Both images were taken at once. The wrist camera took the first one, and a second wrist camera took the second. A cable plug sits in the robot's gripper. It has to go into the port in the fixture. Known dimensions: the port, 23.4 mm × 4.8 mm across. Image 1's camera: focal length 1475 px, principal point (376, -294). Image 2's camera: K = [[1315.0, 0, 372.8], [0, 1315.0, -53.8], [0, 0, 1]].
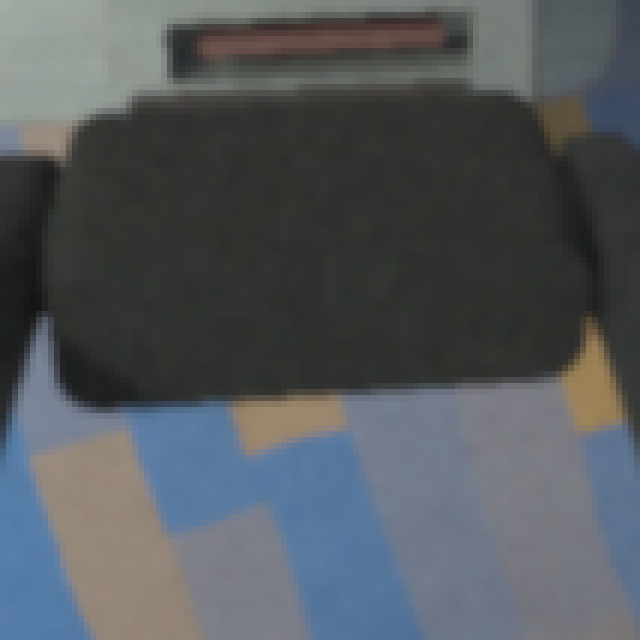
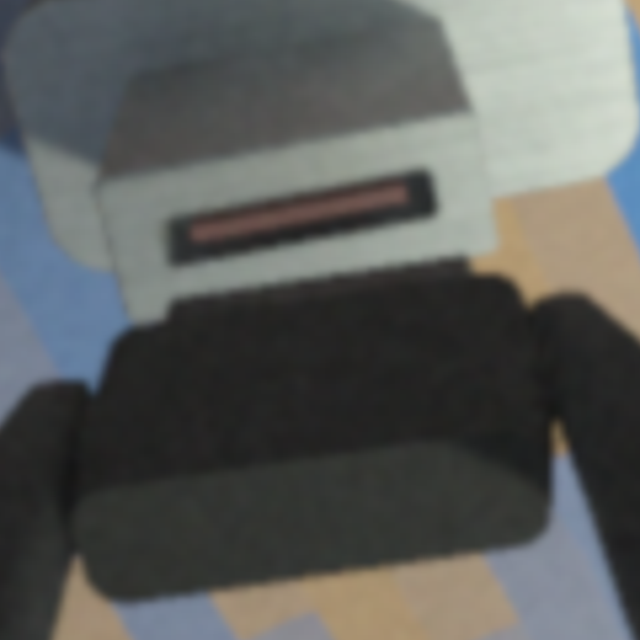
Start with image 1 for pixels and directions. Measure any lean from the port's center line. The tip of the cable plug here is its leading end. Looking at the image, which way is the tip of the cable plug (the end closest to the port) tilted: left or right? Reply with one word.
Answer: left

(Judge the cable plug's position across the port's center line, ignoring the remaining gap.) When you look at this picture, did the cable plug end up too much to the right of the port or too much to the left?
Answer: left
